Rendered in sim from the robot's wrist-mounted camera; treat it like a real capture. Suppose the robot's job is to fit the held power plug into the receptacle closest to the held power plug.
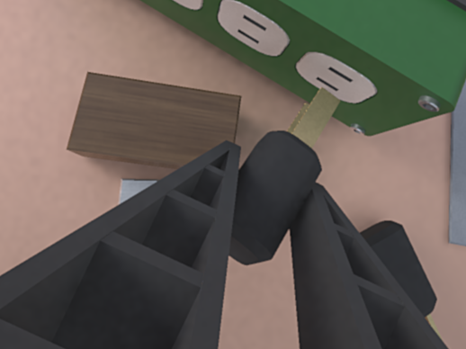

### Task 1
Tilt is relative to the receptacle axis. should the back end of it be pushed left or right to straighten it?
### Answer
right

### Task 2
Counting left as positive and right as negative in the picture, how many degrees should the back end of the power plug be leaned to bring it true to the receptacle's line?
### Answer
-4°

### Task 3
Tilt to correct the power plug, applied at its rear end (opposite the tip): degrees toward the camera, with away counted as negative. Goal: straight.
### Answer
-12°
